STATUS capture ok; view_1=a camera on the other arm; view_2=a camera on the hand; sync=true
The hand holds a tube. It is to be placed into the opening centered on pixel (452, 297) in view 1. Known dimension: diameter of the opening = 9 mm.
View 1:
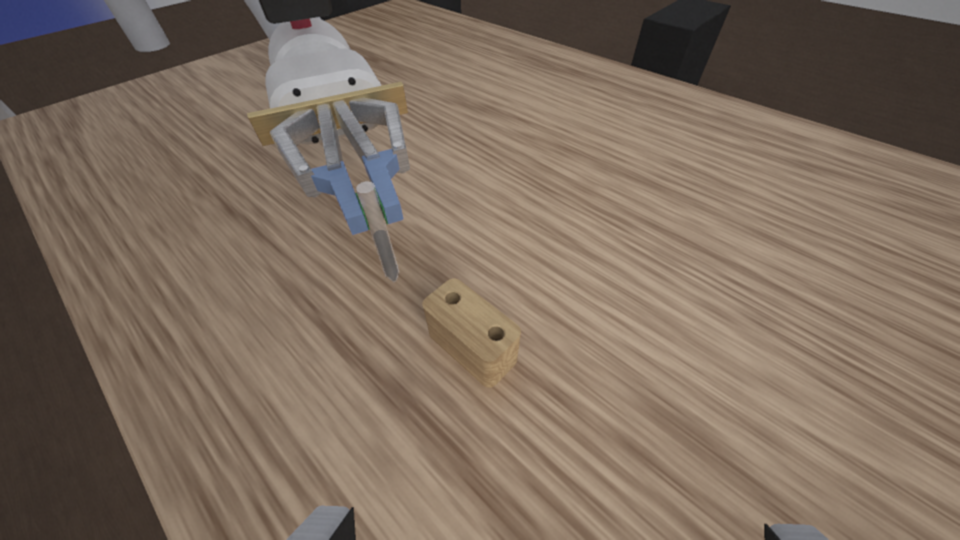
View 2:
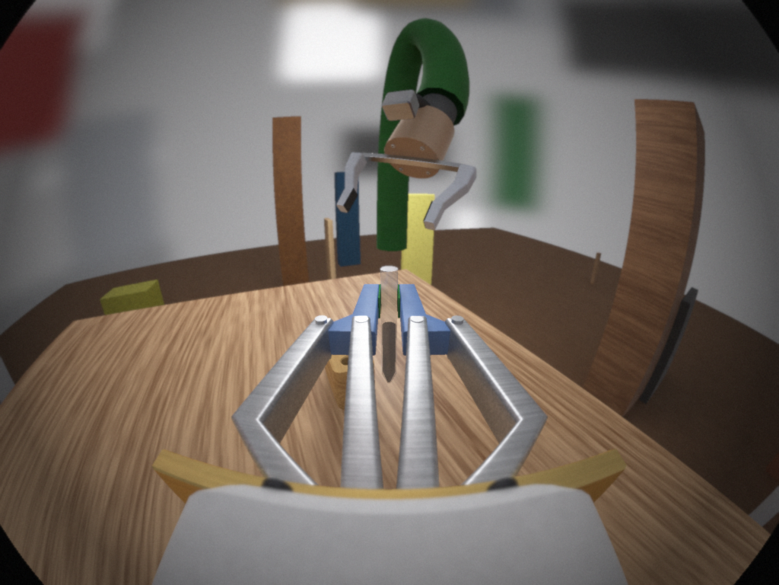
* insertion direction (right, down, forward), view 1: [0.02, 0.64, 0.77]
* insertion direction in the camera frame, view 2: [0.00, 0.93, 0.37]
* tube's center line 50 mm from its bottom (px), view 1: (375, 219)
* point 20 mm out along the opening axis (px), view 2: (345, 335)
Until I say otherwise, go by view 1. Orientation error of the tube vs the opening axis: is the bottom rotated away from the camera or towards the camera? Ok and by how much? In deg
0°
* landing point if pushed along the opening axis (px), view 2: (388, 385)
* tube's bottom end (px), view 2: (388, 382)
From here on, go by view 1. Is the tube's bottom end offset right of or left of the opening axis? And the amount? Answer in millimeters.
left, 31 mm
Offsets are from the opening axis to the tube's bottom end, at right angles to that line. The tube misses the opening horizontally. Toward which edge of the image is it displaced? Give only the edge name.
left
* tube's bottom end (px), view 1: (394, 280)
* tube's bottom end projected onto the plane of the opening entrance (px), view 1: (395, 283)
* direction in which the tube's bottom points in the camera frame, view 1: [0.02, 0.64, 0.77]
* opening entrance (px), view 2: (347, 360)
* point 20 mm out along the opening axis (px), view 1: (449, 276)
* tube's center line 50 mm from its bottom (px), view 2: (389, 306)
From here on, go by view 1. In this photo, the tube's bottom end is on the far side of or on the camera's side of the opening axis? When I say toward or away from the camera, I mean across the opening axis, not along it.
far side
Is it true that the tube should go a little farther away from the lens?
No
